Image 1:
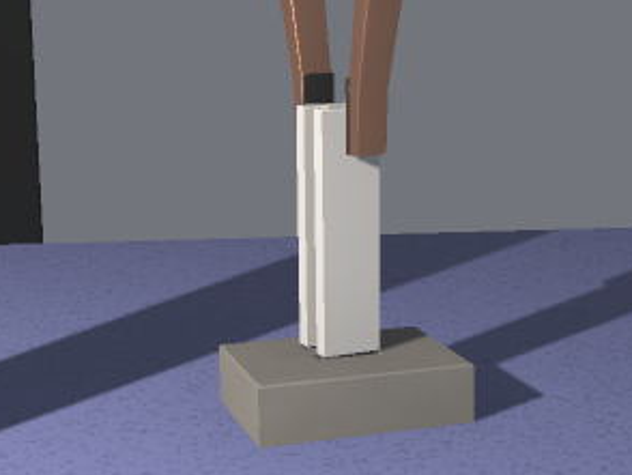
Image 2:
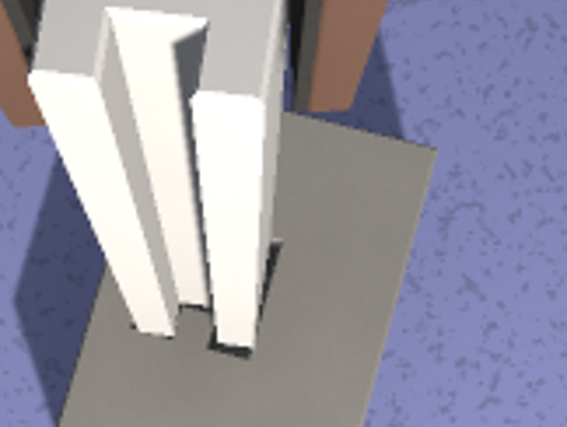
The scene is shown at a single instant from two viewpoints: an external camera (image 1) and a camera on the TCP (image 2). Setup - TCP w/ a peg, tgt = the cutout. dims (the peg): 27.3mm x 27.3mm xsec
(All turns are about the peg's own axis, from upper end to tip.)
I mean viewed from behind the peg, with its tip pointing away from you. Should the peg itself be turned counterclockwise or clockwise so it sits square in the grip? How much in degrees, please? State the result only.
Counterclockwise, 11°
